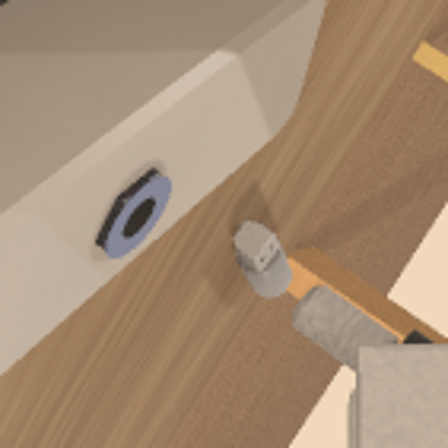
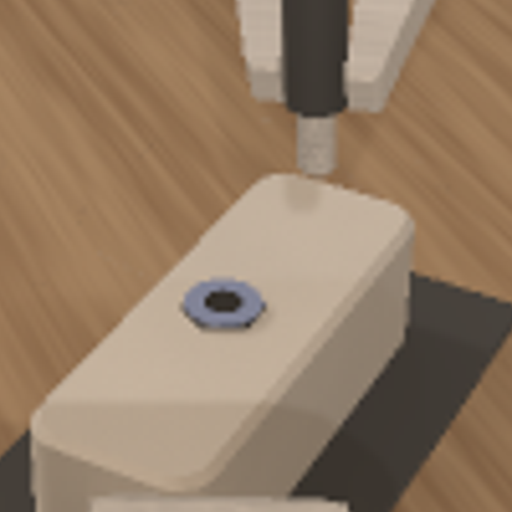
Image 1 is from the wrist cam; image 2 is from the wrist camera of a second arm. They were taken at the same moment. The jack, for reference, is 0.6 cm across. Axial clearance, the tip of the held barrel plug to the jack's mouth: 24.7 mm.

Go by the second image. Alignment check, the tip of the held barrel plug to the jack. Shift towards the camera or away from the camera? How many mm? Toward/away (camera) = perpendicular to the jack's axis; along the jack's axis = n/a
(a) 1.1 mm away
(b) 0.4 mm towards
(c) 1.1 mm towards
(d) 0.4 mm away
a

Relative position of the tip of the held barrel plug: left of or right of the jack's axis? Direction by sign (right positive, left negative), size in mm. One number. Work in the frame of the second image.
13.1

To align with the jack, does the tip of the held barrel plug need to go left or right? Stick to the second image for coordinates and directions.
left

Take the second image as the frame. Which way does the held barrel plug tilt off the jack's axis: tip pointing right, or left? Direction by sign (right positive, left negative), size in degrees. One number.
2.7

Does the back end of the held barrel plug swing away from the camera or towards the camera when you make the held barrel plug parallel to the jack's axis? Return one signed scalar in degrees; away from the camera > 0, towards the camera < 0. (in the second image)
-0.7

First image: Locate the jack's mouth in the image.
[138, 217]

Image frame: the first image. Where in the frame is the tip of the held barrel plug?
[303, 301]

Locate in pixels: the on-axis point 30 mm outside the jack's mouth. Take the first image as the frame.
[342, 364]

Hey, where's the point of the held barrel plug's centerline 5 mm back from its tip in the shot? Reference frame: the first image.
[341, 329]

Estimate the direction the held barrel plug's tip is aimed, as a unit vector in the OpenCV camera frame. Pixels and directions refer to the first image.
[-0.80, -0.56, 0.19]

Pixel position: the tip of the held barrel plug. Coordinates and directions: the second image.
[317, 169]

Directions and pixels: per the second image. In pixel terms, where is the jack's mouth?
[223, 301]

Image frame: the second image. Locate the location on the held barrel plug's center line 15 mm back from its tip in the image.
[316, 76]

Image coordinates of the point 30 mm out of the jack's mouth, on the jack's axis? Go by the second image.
[226, 130]

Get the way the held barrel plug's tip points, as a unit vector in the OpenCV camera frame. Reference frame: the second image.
[0.08, 0.78, 0.62]

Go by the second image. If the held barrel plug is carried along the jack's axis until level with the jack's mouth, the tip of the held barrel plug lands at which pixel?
[310, 309]

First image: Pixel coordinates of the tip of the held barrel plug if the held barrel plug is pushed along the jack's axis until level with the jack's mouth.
[122, 171]
